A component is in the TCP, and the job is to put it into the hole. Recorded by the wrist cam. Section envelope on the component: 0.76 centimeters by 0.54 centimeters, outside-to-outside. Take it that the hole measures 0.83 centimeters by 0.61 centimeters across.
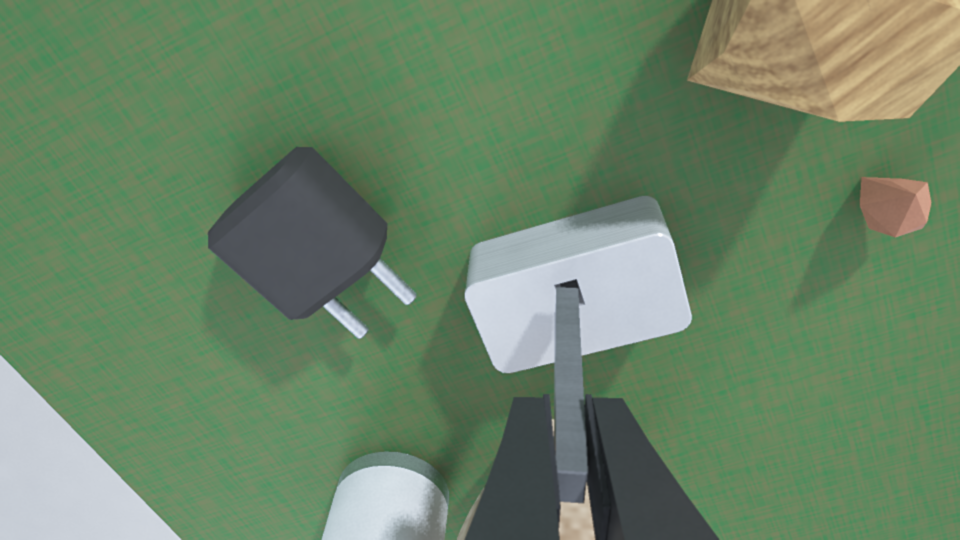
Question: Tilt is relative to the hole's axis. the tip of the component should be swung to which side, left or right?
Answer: left

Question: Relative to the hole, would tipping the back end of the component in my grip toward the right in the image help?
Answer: Yes

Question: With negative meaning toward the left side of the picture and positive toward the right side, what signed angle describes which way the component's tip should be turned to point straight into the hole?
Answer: -2°

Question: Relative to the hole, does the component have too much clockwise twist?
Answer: Yes.

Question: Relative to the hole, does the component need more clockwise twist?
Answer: No.

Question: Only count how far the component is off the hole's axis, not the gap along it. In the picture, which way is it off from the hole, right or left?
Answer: left

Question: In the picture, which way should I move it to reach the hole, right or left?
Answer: right

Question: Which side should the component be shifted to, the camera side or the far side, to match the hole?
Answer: The far side, 2.7 mm.

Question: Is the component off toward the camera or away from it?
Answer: toward

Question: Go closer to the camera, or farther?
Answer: Farther.

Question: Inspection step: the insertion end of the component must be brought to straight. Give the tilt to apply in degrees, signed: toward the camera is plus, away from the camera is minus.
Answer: 2°

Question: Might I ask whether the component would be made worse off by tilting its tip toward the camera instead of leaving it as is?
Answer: No

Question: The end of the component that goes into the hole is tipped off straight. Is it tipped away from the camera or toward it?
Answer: away
